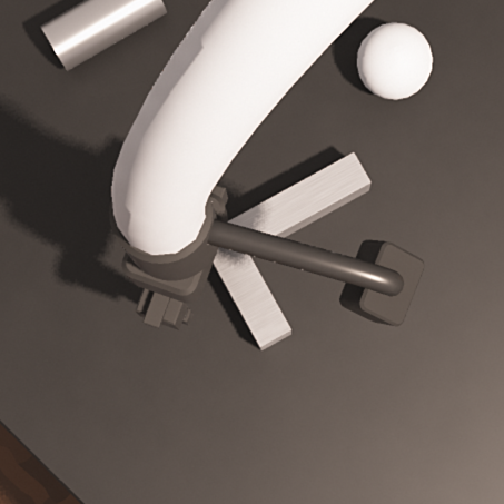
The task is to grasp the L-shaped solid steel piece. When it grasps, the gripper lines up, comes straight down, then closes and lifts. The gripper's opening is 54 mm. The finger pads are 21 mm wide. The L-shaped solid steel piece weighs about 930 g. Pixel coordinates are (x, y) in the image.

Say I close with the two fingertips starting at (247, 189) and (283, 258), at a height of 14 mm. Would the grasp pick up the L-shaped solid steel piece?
Yes.
